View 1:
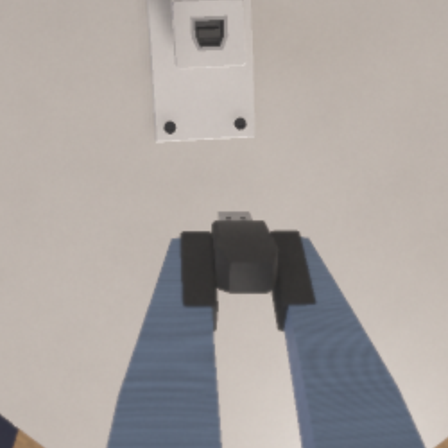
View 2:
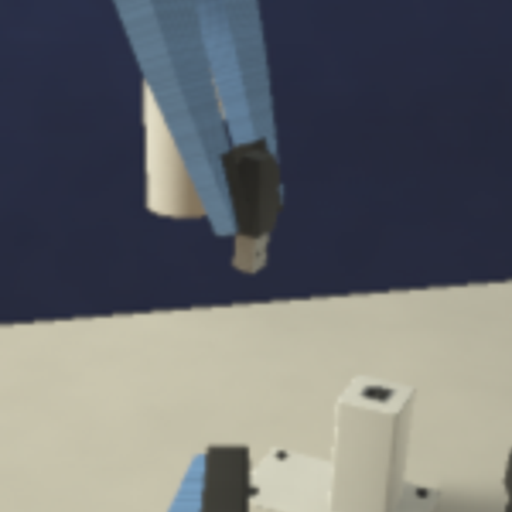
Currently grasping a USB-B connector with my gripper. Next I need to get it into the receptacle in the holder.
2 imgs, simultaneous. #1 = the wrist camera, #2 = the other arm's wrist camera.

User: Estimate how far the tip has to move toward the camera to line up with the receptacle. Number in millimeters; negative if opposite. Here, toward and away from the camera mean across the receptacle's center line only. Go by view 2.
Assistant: 13.6

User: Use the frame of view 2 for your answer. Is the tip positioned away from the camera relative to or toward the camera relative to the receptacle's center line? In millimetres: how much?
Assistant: away, 13.6 mm

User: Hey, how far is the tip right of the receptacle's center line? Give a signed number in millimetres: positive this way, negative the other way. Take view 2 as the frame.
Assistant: -42.9

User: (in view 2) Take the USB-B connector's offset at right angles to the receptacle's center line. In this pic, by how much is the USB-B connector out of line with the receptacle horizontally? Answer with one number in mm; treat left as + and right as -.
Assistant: +42.9 mm

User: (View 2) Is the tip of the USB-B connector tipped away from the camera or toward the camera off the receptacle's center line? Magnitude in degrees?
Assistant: away, 2°

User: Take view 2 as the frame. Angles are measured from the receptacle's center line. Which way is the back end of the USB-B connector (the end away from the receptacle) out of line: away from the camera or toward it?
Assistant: Toward it

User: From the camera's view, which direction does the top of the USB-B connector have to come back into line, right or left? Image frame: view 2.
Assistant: Left

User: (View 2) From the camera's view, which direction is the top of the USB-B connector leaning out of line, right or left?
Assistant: Right

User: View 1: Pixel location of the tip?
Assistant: x=232, y=225

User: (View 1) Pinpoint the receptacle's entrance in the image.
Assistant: x=209, y=33

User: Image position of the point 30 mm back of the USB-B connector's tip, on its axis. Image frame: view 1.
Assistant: x=247, y=268

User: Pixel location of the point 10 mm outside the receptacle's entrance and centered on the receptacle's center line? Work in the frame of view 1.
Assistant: x=212, y=36

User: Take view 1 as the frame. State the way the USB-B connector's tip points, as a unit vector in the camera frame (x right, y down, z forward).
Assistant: [0.00, -0.23, 0.97]

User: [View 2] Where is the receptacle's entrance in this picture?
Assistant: x=377, y=393

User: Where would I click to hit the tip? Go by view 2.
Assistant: x=248, y=266

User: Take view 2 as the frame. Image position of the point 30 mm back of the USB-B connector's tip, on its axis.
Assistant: x=257, y=173

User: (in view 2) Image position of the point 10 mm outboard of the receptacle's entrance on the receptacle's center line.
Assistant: x=380, y=365

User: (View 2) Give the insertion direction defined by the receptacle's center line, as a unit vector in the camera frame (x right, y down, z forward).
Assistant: [-0.04, 0.89, 0.45]

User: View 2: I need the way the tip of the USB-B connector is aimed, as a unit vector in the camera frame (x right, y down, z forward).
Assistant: [-0.10, 0.87, 0.49]

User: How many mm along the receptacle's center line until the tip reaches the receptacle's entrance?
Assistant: 34.8 mm

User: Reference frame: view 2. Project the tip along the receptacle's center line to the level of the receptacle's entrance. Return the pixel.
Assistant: x=246, y=366

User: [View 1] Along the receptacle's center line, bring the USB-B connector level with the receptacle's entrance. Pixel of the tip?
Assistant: x=222, y=182
